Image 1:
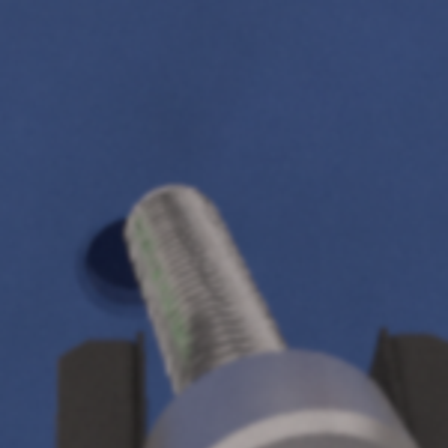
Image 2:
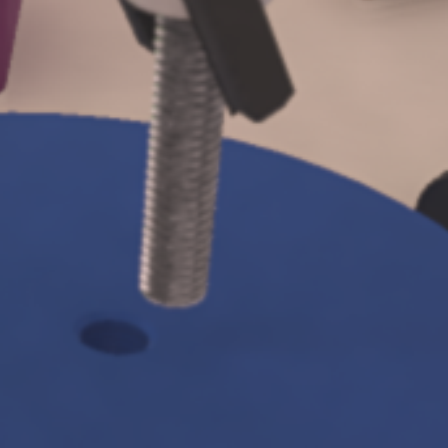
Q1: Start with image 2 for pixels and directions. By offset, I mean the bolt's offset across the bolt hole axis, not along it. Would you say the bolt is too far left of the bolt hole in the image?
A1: No
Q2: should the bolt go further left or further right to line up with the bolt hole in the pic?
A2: further left
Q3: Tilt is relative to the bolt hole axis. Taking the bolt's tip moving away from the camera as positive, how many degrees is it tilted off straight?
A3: 8°
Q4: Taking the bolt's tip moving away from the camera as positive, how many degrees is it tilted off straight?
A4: 8°
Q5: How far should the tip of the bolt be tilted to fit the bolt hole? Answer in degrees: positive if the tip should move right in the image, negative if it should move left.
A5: -2°
